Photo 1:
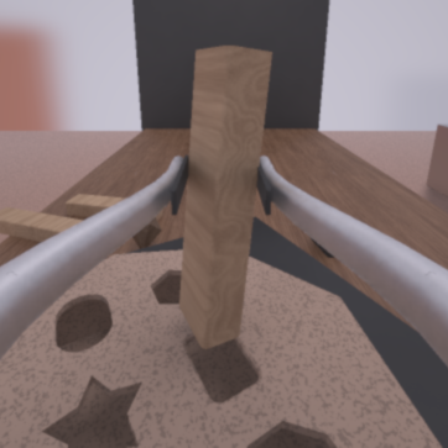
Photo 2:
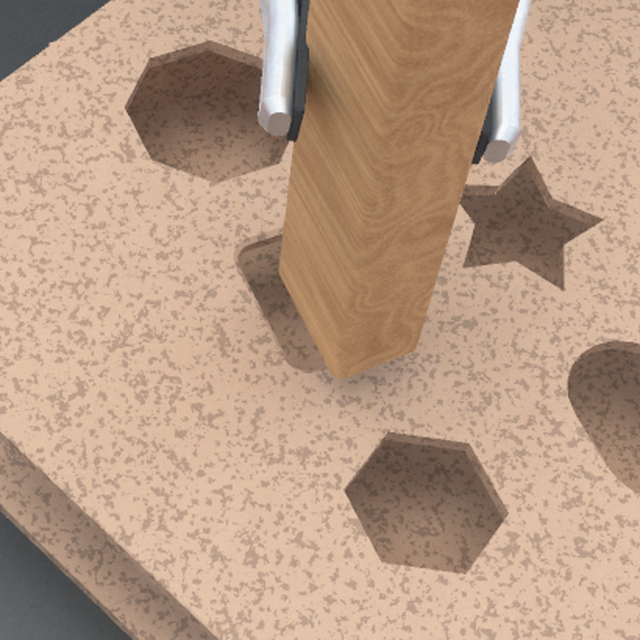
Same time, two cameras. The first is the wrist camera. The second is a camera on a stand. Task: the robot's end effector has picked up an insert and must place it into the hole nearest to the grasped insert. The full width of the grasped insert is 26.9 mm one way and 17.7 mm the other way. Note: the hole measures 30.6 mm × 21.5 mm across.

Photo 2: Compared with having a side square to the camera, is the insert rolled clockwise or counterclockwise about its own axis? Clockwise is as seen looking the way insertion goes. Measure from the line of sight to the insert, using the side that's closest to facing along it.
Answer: counterclockwise
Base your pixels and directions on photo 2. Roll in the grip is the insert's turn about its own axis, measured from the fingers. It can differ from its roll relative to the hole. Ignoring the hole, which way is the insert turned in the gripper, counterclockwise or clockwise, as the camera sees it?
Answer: It's turned counterclockwise in the gripper.
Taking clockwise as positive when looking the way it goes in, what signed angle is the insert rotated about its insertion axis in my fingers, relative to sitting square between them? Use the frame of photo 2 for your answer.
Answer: -29°
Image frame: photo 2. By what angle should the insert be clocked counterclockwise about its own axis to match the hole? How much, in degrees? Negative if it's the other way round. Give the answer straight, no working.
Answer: 1
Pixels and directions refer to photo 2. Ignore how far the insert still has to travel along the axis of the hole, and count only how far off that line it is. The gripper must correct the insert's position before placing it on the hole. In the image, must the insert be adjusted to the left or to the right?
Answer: To the left
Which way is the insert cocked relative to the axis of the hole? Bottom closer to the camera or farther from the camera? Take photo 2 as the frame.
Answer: farther
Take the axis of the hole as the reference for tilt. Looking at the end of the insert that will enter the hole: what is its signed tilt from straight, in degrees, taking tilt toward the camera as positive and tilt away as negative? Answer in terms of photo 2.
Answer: -4°
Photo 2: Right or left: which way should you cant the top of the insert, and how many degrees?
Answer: Right, 4 degrees
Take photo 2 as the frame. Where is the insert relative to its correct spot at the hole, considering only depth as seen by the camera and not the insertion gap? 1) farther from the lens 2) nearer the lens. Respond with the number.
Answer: 2
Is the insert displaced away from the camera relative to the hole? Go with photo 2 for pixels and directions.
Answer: No
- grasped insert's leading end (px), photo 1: [208, 319]
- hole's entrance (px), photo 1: [220, 356]
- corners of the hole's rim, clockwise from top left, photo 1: [182, 339], [224, 320], [263, 376], [214, 405]
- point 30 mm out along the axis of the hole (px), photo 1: [220, 295]
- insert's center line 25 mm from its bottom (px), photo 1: [212, 267]
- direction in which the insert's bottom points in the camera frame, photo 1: [-0.08, 0.98, 0.20]
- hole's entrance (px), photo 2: [312, 293]
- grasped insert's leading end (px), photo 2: [347, 306]
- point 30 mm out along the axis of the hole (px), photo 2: [339, 207]
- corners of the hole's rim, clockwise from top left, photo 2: [231, 247], [327, 216], [396, 339], [297, 374]
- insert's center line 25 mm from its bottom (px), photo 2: [360, 239]
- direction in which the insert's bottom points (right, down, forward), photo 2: [0.04, 0.44, 0.90]
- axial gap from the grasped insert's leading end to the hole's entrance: 10.6 mm
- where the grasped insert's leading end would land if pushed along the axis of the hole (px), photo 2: [337, 334]
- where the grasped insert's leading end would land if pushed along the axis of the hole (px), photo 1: [208, 338]
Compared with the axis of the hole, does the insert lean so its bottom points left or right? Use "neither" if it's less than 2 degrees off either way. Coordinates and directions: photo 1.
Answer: left
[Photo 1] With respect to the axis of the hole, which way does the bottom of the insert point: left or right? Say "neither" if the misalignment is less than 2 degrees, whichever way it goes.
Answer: left
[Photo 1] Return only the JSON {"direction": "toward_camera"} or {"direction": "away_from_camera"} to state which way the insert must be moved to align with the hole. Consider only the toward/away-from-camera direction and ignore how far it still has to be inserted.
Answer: {"direction": "toward_camera"}
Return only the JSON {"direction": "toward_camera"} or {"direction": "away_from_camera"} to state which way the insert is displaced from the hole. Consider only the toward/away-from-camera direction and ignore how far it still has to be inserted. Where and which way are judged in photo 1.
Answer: {"direction": "away_from_camera"}
